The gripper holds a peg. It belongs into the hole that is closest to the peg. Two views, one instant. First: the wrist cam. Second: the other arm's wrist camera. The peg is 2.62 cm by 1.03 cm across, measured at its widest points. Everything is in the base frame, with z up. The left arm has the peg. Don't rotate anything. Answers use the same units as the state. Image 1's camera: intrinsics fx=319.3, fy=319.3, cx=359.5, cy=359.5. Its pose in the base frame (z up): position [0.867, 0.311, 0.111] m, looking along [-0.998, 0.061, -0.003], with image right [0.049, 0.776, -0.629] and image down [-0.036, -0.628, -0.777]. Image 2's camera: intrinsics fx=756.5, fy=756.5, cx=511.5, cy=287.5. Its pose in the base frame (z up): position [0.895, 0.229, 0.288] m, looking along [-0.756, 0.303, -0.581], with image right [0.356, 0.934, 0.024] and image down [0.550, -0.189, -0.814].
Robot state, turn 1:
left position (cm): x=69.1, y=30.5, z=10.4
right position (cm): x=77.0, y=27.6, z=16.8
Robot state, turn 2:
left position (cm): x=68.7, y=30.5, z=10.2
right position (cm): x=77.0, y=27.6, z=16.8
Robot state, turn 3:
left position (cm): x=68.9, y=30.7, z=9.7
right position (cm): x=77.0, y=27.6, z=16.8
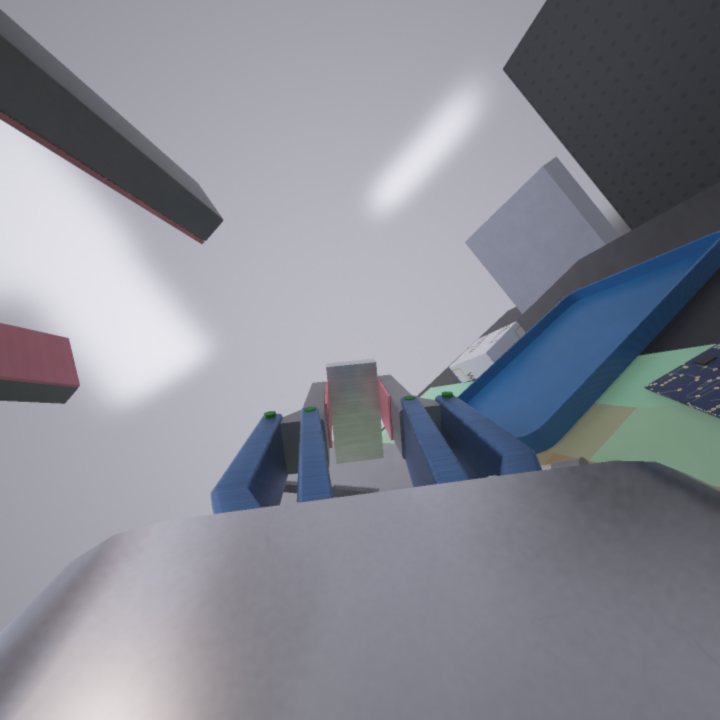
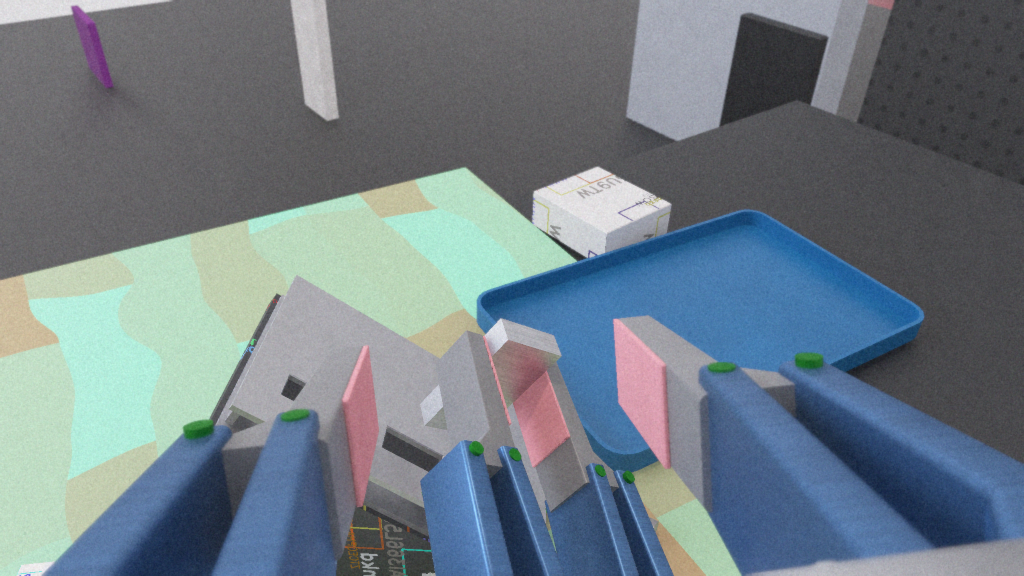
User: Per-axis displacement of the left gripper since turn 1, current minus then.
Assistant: x=-0.2, y=0.2, z=-0.7
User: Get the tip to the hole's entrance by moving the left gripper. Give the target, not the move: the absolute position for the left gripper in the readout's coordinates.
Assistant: x=68.8, y=29.2, z=8.4
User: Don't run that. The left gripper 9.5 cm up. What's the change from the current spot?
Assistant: x=0.0, y=0.0, z=9.5
